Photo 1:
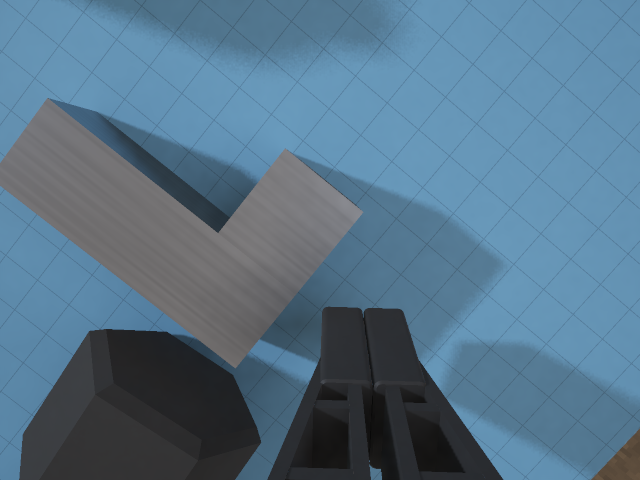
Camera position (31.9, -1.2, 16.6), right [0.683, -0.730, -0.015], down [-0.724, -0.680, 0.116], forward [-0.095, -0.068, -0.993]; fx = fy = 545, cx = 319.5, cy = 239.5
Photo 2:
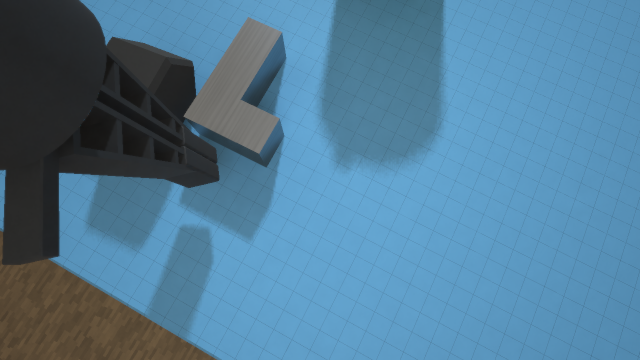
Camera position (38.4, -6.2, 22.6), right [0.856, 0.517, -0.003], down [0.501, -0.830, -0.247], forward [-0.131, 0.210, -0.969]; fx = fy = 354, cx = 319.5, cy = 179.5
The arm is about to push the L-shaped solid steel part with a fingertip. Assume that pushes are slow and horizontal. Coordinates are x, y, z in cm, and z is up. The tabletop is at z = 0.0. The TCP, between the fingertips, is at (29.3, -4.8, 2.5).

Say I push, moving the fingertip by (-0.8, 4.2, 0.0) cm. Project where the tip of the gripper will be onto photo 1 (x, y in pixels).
(226, 257)

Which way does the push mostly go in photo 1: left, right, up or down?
left

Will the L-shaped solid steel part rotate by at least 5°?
No

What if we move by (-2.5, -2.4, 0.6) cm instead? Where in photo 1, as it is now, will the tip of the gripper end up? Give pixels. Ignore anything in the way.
(360, 478)

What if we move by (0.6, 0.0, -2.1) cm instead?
(370, 309)

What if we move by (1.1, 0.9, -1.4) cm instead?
(362, 279)

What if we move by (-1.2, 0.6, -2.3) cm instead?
(316, 334)

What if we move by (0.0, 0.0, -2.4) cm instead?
(356, 320)
